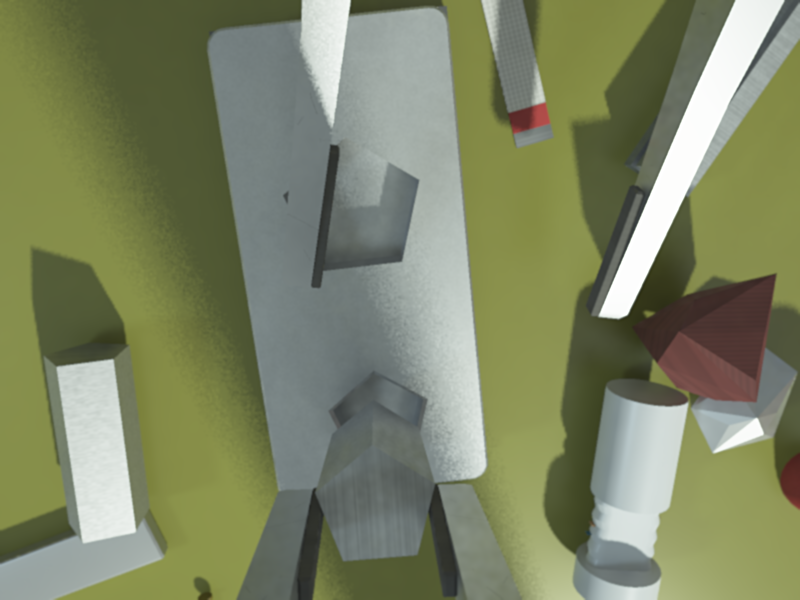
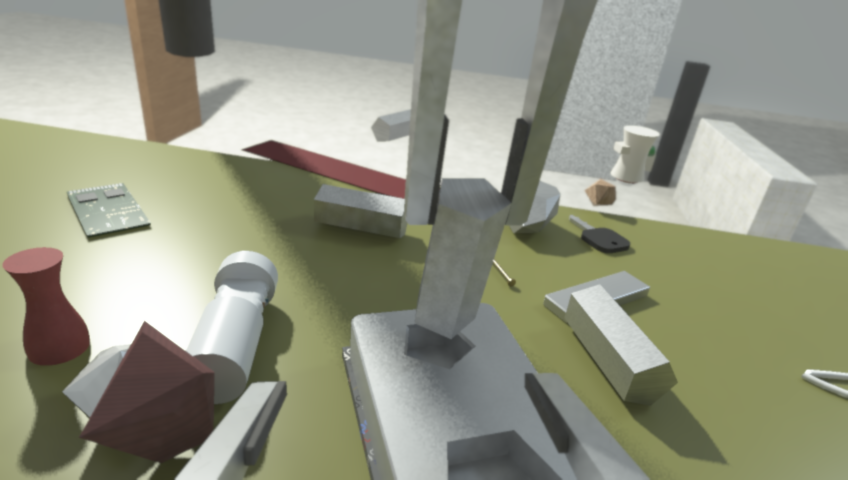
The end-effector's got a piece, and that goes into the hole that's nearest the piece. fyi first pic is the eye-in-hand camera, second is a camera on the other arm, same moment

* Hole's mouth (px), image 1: (379, 420)
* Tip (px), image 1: (376, 444)
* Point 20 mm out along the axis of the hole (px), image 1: (381, 451)
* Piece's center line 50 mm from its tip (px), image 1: (376, 505)
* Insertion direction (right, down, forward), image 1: [-0.05, -0.22, 0.97]
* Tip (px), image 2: (442, 313)
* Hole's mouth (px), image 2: (437, 342)
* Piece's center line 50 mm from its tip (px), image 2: (471, 199)
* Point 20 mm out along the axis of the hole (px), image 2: (443, 296)
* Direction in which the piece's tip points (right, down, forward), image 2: [-0.15, 0.76, 0.63]
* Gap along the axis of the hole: 11.6 mm
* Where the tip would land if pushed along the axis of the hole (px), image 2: (439, 338)
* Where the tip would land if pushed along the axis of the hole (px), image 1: (375, 426)

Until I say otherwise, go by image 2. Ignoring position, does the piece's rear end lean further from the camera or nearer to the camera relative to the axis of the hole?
Nearer

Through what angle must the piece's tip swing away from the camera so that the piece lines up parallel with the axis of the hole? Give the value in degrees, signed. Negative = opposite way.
-11

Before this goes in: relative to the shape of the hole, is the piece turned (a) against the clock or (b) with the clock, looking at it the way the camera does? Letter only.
b

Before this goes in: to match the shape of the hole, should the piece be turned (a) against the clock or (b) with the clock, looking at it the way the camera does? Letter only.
a

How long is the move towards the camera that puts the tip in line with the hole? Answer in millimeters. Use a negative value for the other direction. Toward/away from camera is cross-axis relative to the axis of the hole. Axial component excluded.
2.2

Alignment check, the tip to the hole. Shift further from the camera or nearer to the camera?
Nearer

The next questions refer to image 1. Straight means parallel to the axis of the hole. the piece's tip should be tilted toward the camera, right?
yes
